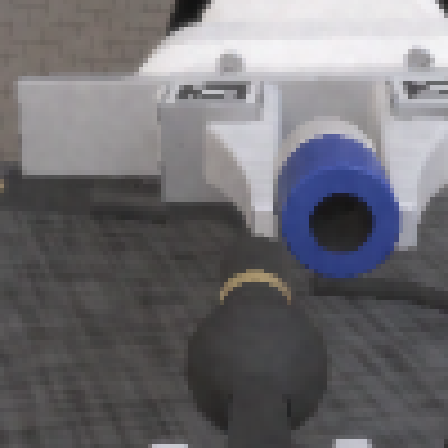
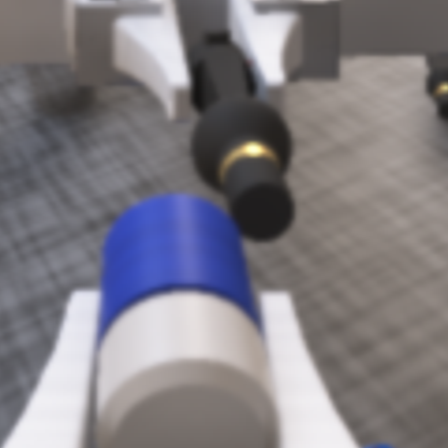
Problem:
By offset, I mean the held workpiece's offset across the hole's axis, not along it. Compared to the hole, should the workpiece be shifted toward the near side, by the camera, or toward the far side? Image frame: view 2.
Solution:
Toward the near side, 3 mm.

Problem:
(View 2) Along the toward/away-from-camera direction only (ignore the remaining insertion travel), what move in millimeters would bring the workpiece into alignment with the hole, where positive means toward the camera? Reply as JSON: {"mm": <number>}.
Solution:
{"mm": 3}

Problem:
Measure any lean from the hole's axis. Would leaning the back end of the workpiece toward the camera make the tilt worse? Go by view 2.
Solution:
No

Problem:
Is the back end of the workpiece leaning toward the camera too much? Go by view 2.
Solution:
No

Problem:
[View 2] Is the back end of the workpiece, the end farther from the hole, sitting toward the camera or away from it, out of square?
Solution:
Away from it

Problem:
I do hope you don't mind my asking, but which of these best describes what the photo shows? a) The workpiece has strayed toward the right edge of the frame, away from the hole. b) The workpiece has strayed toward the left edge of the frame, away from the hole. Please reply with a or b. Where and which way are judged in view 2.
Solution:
a

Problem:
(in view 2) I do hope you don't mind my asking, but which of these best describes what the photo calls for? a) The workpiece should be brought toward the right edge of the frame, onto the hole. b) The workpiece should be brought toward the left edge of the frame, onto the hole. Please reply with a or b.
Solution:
b
